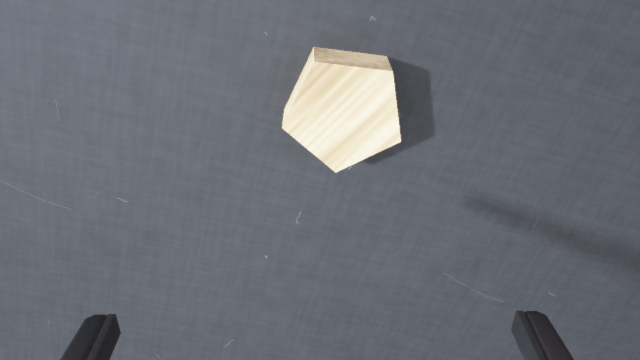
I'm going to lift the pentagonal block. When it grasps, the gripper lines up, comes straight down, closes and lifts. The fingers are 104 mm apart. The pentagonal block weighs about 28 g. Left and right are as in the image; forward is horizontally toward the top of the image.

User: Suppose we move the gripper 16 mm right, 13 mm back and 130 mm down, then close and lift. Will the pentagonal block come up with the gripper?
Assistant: No
